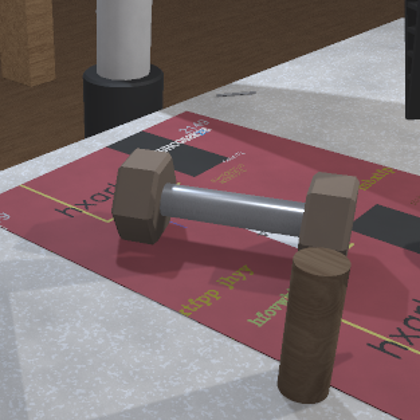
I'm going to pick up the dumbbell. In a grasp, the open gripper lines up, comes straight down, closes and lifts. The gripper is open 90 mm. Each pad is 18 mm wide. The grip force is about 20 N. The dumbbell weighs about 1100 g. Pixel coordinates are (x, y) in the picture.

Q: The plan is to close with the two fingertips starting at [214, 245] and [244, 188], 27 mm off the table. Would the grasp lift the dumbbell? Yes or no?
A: Yes
